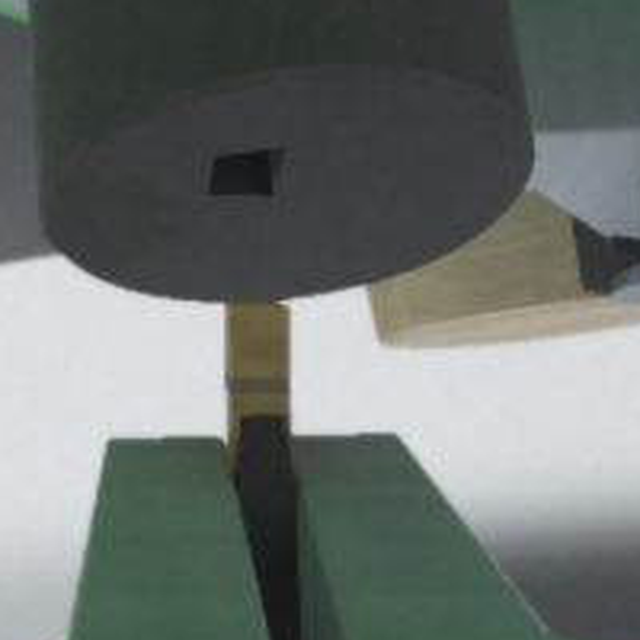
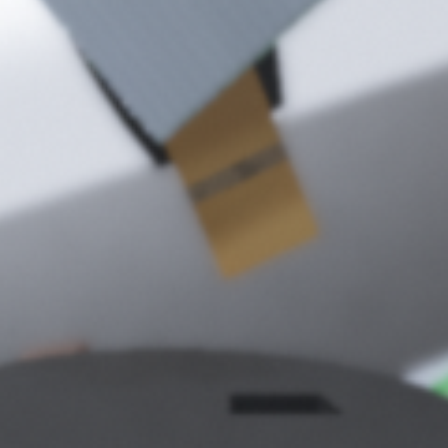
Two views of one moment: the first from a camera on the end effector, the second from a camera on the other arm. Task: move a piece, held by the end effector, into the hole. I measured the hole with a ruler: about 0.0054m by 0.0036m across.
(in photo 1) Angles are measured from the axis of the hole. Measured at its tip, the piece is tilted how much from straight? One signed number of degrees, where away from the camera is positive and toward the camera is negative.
-26°

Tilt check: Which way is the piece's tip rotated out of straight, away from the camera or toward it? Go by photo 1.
The tip is rotated 26° toward the camera.

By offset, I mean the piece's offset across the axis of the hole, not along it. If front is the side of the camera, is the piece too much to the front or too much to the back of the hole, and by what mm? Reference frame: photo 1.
Too much to the back, 1.1 mm.

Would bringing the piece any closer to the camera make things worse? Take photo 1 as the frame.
No

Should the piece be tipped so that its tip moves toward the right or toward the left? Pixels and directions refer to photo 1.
Its tip should move toward the left.

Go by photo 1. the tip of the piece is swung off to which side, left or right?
right
